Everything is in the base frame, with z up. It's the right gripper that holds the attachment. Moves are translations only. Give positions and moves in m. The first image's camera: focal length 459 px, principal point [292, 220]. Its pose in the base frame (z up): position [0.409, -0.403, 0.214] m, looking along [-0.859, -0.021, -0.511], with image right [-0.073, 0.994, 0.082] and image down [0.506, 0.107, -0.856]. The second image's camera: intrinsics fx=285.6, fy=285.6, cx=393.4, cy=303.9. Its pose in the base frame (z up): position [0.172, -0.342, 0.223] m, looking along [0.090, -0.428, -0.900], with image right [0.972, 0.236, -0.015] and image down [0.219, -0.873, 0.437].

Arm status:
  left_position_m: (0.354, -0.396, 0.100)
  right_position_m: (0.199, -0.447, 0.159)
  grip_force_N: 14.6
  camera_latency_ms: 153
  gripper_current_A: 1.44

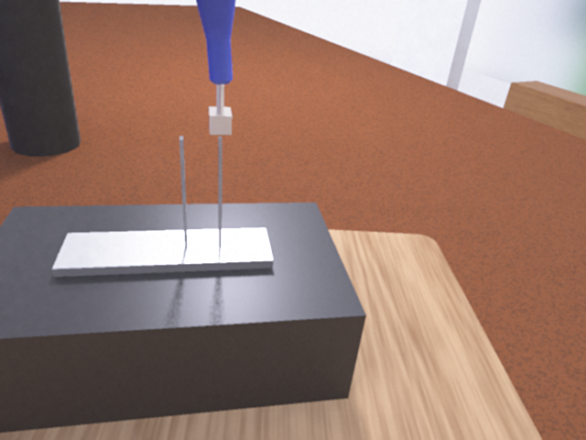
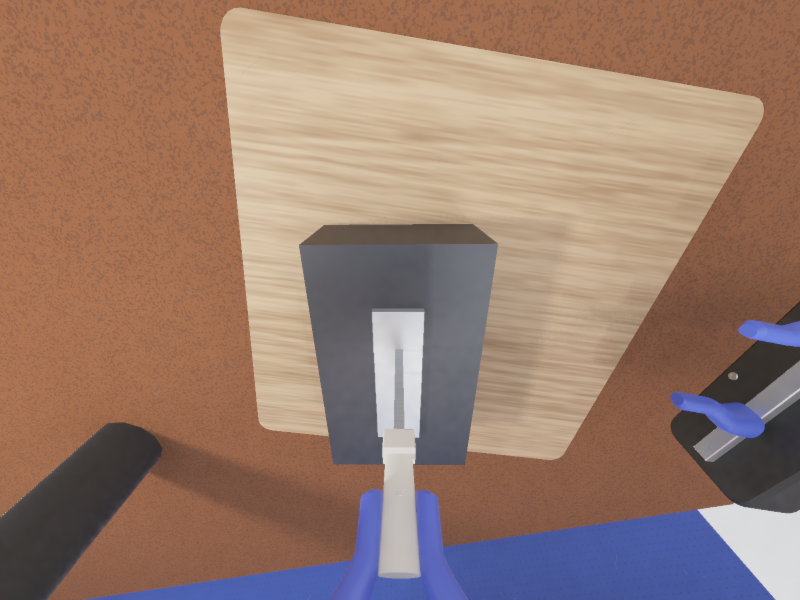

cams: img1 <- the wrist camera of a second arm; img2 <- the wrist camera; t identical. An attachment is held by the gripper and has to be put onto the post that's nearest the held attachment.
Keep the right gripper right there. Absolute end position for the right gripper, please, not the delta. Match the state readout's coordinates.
(0.199, -0.447, 0.159)
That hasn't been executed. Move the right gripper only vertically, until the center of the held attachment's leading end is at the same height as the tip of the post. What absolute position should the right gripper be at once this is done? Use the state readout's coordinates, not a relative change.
(0.199, -0.447, 0.155)
